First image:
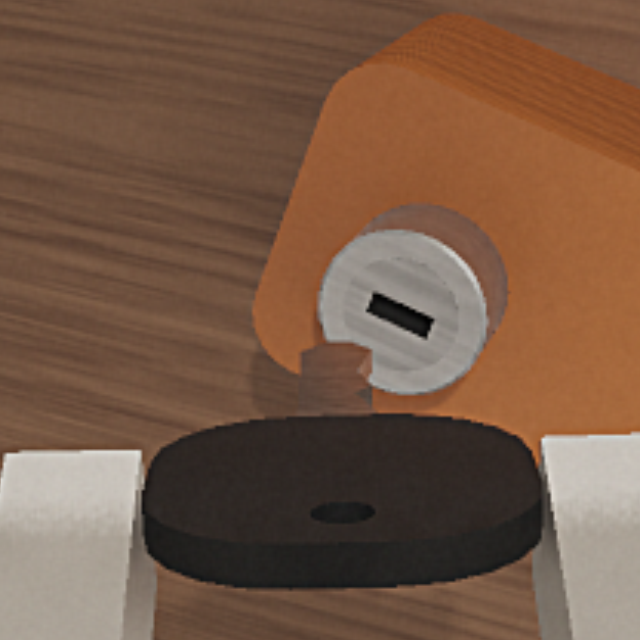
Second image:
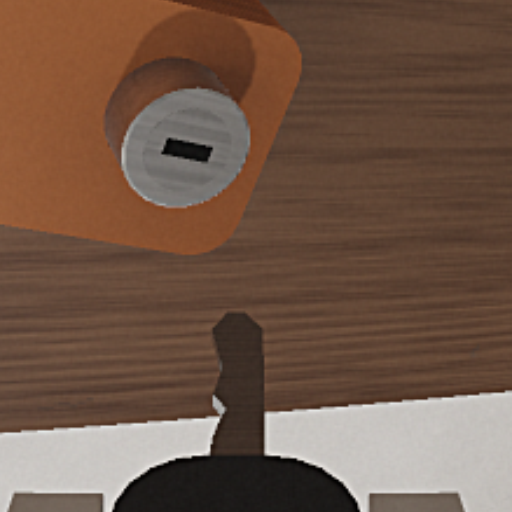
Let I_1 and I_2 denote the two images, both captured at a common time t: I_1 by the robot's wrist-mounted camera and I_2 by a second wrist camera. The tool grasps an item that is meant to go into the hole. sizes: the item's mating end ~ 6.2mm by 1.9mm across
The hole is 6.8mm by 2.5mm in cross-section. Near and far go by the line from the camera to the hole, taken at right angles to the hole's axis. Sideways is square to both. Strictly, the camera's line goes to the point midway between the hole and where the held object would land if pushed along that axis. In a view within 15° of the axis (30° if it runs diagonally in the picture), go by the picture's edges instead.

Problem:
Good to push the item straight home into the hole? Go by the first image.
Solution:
No. Swing the item's rear end 18° left and 6° down in the image, pivoting on its leading end. Twist it 23° clockwise, as seen from its rear end. Shift the item 0.0023 m left and 0.0068 m down in the image. Then push it straight in.
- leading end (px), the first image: (337, 352)
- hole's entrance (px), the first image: (400, 315)
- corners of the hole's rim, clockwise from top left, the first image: (374, 290), (434, 318), (426, 339), (366, 311)
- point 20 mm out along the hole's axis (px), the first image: (341, 385)
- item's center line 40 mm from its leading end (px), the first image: (342, 515)
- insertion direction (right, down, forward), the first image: [0.35, -0.34, 0.87]
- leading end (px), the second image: (236, 317)
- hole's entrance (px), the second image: (187, 150)
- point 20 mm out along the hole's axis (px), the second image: (234, 227)
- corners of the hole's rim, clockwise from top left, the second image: (167, 137), (213, 146), (207, 163), (161, 153)
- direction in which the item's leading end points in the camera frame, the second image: [0.00, -0.65, 0.76]
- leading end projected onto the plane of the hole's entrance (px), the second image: (169, 196)
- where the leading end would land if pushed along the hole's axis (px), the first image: (424, 253)
